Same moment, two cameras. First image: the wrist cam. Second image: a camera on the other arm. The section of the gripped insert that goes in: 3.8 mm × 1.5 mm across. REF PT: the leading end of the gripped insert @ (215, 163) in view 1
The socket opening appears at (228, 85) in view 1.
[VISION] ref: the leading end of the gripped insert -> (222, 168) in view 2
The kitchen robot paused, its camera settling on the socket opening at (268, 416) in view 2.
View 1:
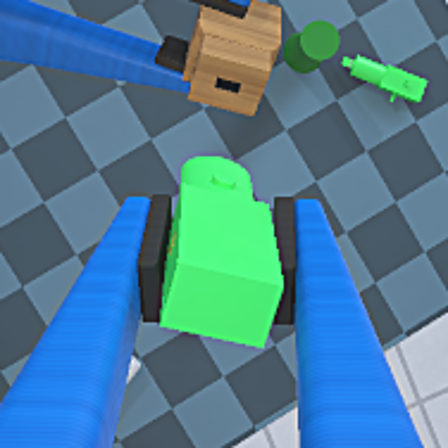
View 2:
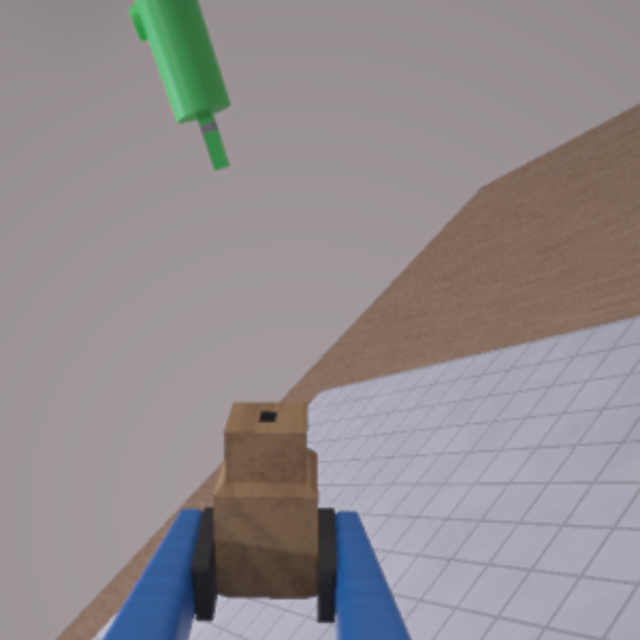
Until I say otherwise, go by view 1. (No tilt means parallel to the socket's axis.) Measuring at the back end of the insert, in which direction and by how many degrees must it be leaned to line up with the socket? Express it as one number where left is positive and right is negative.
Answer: +3°
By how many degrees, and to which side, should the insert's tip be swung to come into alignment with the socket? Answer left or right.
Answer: 3 degrees, right
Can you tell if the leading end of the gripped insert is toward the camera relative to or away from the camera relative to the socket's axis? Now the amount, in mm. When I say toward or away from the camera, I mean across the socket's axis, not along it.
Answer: toward, 4.9 mm
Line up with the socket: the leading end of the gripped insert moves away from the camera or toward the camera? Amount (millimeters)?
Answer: away, 4.9 mm
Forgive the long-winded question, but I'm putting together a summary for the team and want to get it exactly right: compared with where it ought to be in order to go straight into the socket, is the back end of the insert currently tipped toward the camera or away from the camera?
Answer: Toward
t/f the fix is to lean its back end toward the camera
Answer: false
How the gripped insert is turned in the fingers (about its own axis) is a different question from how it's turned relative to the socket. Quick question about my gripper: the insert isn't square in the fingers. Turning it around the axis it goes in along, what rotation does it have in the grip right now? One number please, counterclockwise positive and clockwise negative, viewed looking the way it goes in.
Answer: -16°
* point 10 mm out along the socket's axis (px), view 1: (224, 116)
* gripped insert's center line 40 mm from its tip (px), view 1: (221, 293)
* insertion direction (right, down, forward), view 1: [0.04, -0.64, 0.77]
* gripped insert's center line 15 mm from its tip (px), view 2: (172, 18)
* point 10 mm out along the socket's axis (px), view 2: (267, 340)
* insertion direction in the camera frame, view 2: [-0.01, 0.90, 0.43]
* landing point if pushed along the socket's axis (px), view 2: (231, 419)
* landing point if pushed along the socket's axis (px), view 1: (227, 62)
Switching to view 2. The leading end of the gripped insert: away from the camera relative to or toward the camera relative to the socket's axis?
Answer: toward
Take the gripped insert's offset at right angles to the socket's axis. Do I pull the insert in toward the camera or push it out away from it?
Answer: Push it out away from the camera, 1.0 mm.
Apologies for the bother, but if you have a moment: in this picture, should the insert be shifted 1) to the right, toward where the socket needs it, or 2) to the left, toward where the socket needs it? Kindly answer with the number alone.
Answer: 1
